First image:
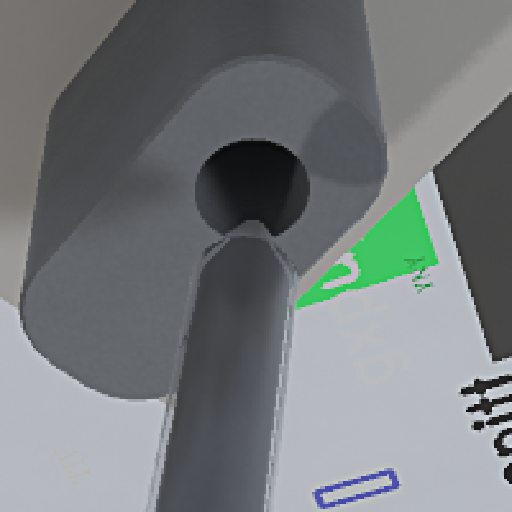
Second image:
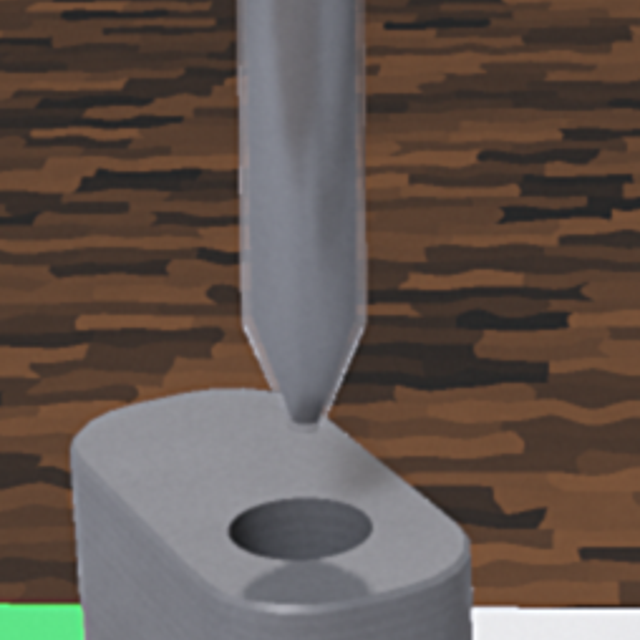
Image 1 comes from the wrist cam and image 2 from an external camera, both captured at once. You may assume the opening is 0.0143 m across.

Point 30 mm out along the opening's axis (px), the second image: (285, 241)
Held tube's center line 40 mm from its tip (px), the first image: (219, 445)
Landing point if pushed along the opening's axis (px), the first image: (250, 184)
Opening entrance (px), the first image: (251, 191)
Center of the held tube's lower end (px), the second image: (305, 428)

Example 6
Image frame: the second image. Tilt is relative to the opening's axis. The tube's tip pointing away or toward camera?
toward

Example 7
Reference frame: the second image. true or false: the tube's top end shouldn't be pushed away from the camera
true
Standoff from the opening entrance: 0.011 m
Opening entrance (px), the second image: (300, 528)
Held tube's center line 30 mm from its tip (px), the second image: (302, 127)

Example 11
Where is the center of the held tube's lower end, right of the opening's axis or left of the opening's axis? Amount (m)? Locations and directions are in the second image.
Right, 0.001 m
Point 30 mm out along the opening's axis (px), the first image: (257, 332)

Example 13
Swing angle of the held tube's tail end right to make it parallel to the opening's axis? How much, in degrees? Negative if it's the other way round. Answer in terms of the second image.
-2

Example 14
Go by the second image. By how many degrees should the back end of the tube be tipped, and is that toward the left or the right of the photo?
2°, toward the left.
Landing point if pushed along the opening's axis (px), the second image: (310, 529)
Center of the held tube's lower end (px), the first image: (252, 230)
